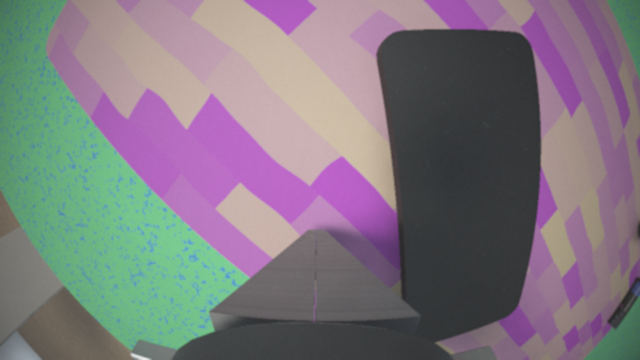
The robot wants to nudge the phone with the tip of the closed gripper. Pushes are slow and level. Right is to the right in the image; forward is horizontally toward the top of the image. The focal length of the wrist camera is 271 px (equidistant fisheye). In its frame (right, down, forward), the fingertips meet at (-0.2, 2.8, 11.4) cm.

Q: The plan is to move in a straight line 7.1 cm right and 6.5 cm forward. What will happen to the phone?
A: It slides, and turns clockwise by about 30° (seen from above).

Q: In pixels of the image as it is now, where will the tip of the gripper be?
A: (482, 98)

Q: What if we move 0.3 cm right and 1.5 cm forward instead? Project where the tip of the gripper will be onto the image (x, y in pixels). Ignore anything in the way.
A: (324, 213)

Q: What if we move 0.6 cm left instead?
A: (301, 246)
